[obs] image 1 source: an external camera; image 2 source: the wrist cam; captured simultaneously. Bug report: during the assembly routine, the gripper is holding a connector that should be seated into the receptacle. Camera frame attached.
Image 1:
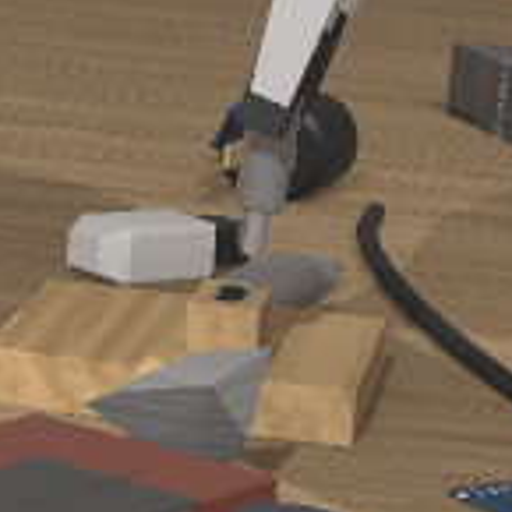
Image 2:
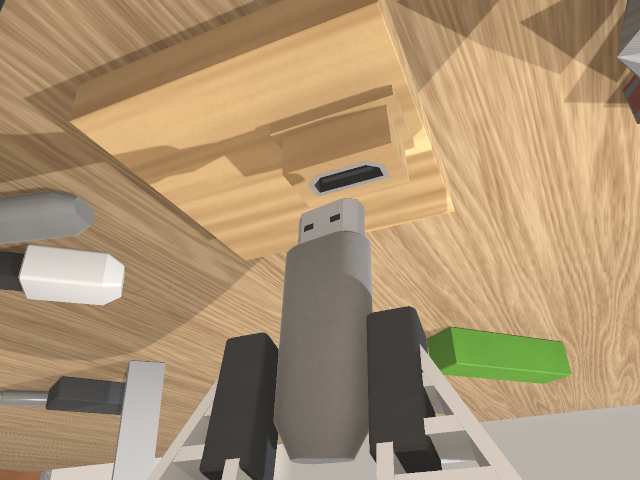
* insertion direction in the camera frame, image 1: [-0.10, 0.97, 0.24]

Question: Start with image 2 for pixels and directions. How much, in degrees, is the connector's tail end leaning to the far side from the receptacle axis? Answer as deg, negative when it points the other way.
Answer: -3

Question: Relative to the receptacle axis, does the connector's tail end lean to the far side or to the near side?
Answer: near side
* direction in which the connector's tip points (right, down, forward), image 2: [0.03, -0.85, 0.53]
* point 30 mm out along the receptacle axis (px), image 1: (245, 145)
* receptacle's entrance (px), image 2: (347, 177)
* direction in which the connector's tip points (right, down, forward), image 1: [-0.18, 0.96, 0.20]
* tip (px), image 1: (251, 249)
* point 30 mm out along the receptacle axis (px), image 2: (357, 311)
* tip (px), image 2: (328, 210)

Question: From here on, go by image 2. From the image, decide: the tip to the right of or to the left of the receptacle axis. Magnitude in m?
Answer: left, 0.0042 m
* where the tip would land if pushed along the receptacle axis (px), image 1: (247, 291)
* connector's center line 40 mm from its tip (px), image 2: (323, 414)
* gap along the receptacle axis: 0.0086 m

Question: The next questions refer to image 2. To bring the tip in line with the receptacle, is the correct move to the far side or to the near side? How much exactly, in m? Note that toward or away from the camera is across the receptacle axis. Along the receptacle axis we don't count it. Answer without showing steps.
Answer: far side, 0.0012 m

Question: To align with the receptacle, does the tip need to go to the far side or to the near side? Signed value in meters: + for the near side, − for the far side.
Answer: -0.0012
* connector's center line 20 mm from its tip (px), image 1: (267, 151)
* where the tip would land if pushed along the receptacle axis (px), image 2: (326, 175)
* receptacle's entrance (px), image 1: (232, 294)

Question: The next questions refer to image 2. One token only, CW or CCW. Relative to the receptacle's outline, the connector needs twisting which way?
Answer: CW

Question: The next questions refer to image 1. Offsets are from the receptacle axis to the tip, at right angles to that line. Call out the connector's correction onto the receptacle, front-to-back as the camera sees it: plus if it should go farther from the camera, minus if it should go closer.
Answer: -3.3 mm

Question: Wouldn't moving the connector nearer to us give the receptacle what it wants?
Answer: Yes

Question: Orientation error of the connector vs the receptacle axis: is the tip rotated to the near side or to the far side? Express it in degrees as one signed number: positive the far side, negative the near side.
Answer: -2

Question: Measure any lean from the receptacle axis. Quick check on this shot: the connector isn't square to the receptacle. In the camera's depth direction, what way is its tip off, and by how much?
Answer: Toward the camera, 2°
